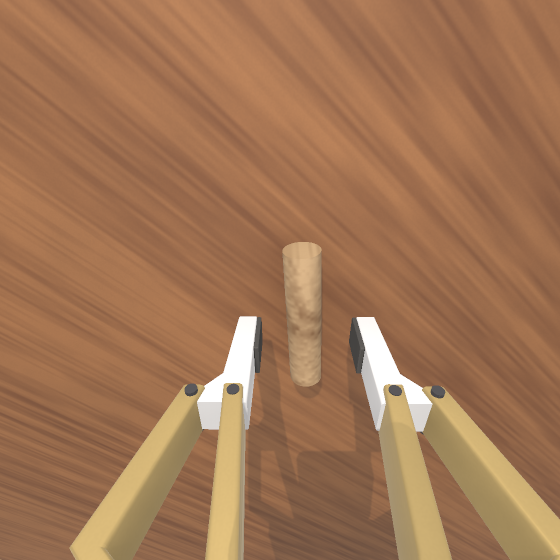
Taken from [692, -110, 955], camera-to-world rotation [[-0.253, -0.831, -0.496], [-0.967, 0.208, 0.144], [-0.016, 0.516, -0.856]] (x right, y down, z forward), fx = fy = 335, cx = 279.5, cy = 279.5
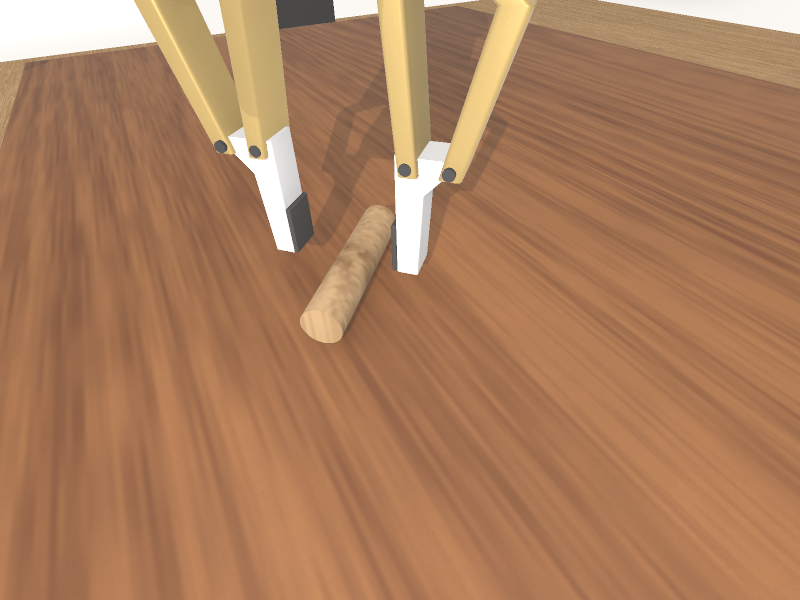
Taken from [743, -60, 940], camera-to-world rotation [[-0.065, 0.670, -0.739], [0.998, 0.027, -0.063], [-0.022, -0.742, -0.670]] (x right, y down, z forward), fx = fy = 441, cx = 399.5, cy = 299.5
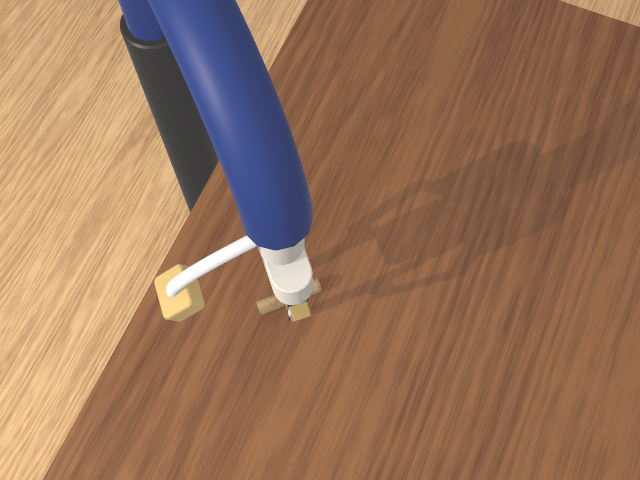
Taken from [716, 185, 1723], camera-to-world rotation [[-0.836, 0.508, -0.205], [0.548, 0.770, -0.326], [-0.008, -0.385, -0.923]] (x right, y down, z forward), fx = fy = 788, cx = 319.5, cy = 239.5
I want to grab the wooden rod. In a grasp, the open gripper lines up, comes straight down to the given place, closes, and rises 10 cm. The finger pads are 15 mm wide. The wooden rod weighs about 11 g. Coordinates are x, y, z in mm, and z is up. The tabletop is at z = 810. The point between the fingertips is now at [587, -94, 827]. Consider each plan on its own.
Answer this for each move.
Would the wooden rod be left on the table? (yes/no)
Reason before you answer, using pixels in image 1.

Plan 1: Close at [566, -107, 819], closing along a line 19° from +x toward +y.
Open fingertips: [317, 318] and [356, 369]
Their height above the table: 9 mm
Way in: a finger hits the wooden rod at [304, 332].
Answer: yes

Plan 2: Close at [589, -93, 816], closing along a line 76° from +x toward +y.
Open fingertips: [260, 314] and [343, 314]
Their height above the table: 6 mm
Way in: clear.
The fingers overlap it by 11 mm from their tips.
Width at the pads: 17 mm
Once gripped, the pads press on it head-on.
Weight: about 11 g
Center of mass: [304, 319], 1 mm horizontally from the middle of where it's gripped
The pads can hold that.
Answer: no

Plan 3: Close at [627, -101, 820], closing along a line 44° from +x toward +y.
Open fingertips: [259, 226] and [340, 272]
Their height above the table: 10 mm
Way in: clear.
The fingers overlap it by 7 mm from their tips.
They meet a corner or a slope.
That's too steep for friction to hold.
Answer: yes
